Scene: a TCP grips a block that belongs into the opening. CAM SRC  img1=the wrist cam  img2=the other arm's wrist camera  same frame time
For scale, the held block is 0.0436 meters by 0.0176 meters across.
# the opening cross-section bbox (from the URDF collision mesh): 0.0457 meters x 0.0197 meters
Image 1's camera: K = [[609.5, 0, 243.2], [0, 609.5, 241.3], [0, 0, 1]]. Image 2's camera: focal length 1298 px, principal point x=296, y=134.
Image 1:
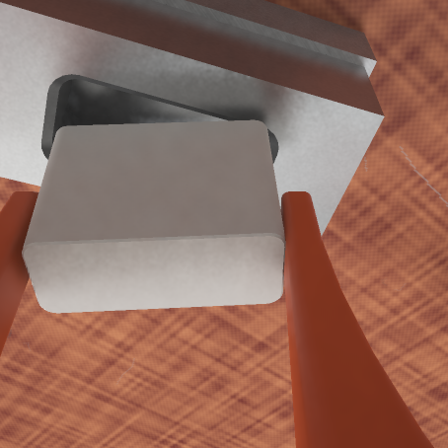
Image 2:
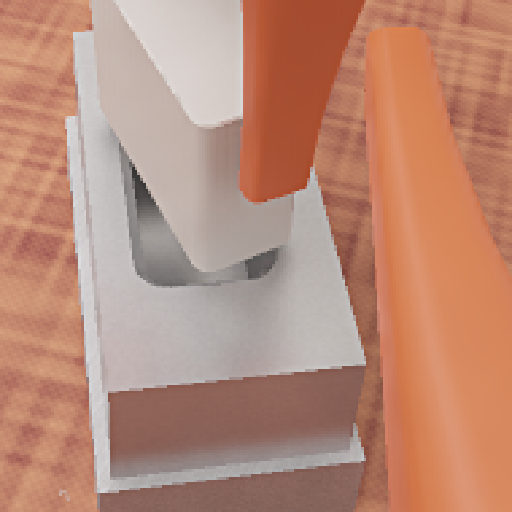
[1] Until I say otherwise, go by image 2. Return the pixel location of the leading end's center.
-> x=191, y=166

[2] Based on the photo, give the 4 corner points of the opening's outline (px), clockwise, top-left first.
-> x=121, y=88, x=227, y=81, x=268, y=269, x=147, y=281

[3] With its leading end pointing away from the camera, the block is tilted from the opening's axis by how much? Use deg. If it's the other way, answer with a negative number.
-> +4

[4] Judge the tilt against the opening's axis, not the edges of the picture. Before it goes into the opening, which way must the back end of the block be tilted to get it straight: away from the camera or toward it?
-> The back end must be tilted 4° away from the camera.

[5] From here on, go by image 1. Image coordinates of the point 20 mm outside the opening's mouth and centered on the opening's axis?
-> x=152, y=203

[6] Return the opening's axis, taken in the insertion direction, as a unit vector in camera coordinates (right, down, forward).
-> [-0.02, -0.65, 0.76]

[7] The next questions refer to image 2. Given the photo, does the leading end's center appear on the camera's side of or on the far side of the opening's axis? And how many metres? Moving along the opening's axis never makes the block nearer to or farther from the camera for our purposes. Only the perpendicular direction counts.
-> 0.0012 m to the camera's side

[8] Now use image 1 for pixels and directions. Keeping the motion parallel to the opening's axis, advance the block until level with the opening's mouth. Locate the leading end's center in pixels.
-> x=166, y=150

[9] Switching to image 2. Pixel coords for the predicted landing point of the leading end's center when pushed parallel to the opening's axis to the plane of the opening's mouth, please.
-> x=191, y=178

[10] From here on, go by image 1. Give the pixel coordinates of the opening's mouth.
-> x=160, y=148

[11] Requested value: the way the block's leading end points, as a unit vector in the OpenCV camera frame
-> [-0.06, -0.69, 0.72]

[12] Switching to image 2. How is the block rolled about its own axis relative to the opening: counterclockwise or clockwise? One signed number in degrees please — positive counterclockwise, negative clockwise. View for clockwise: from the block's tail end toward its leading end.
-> +18

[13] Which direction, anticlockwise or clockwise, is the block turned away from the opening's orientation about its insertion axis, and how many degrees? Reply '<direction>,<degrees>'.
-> anticlockwise,18

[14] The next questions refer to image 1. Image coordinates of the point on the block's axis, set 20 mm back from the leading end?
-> x=161, y=219

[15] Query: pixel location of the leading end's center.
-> x=165, y=157

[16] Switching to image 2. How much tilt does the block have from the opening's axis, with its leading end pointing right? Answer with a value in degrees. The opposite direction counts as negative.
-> +2

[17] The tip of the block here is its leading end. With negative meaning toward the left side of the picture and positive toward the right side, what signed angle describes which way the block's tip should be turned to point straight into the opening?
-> -2°

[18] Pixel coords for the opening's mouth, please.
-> x=190, y=173

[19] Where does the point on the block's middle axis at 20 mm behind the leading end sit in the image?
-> x=190, y=85

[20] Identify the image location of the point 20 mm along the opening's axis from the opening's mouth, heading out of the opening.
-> x=193, y=88

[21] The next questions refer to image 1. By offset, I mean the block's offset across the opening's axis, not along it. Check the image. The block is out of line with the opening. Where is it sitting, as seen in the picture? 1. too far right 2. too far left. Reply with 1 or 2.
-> 1

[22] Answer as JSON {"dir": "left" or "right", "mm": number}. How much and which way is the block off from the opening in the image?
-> {"dir": "right", "mm": 1.2}
